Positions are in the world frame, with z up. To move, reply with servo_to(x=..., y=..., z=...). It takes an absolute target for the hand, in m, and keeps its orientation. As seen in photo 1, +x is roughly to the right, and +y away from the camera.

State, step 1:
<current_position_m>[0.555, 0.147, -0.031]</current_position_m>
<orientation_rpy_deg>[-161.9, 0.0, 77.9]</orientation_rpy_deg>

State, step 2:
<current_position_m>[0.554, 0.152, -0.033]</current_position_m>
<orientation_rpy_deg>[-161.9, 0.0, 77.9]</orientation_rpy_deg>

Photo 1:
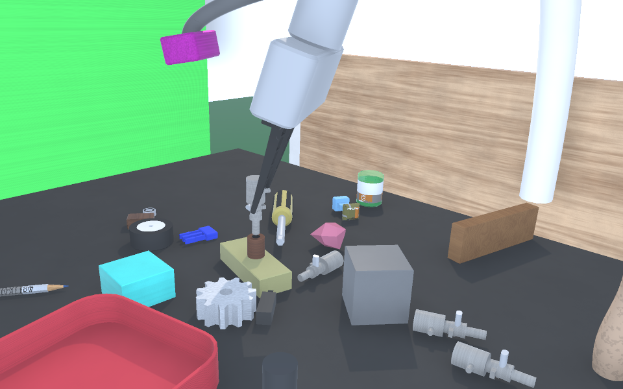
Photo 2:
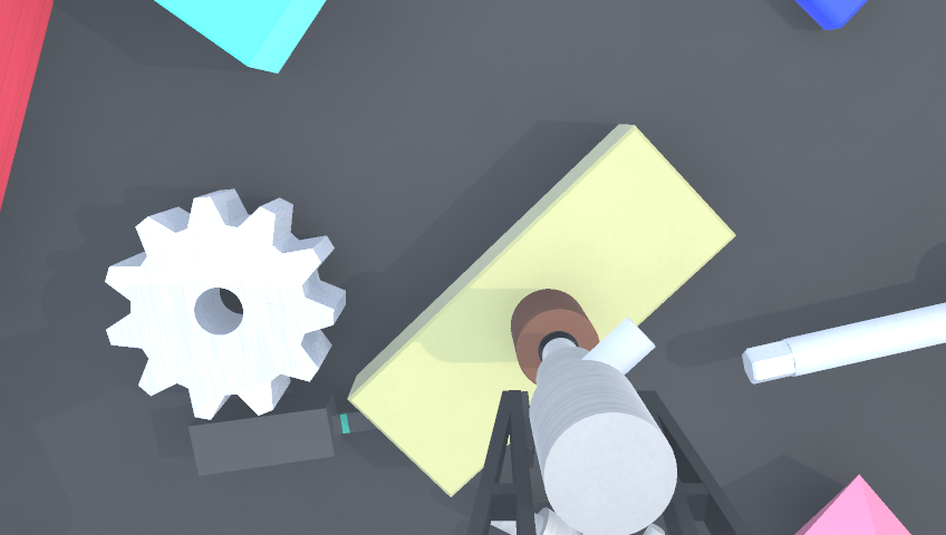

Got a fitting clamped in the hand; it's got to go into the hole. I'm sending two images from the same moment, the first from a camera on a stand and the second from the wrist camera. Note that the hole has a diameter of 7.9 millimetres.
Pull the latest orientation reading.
[-161.9, 0.0, 77.9]
